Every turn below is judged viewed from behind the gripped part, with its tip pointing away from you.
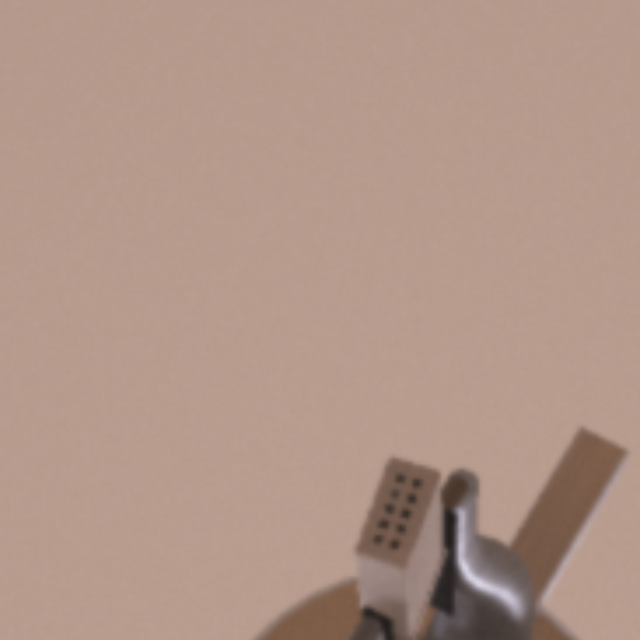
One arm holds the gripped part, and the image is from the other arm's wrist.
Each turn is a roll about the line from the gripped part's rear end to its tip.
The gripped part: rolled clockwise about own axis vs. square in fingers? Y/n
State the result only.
yes
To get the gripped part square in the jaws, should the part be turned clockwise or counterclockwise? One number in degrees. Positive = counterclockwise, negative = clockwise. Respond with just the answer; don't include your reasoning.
+11
